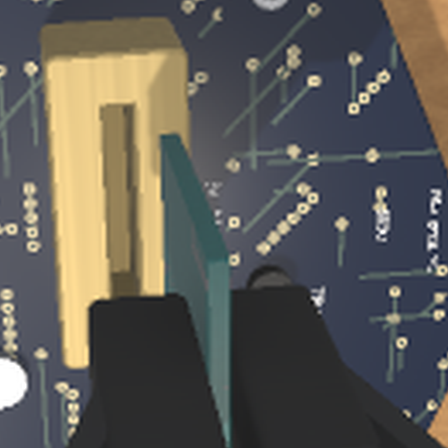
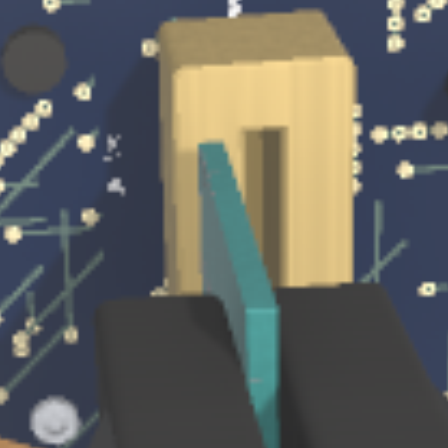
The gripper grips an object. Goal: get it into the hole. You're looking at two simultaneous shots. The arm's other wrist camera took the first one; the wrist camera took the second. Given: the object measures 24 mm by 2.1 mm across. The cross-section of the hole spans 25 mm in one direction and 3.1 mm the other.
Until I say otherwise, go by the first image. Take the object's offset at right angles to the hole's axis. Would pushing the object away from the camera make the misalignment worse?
Yes

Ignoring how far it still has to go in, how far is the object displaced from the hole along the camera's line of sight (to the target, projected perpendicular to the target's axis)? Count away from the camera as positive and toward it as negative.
+2.4 mm

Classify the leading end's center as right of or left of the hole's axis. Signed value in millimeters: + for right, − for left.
4.5

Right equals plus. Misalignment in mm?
4.5 mm

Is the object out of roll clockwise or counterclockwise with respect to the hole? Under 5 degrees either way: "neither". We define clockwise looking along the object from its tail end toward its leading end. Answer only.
neither
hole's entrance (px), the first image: (123, 216)
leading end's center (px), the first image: (172, 238)
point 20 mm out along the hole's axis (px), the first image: (142, 296)
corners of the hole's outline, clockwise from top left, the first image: (103, 108), (132, 106), (141, 317), (113, 319)
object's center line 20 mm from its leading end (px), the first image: (199, 323)
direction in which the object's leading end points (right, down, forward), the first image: [-0.01, -0.42, 0.91]
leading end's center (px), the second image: (213, 274)
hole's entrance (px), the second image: (265, 268)
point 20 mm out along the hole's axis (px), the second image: (303, 377)
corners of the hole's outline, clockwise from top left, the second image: (245, 133), (282, 131), (284, 394), (249, 396)
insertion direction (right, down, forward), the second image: [0.01, -0.41, 0.91]
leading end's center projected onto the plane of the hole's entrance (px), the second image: (208, 257)
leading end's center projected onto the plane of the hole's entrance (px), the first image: (168, 225)
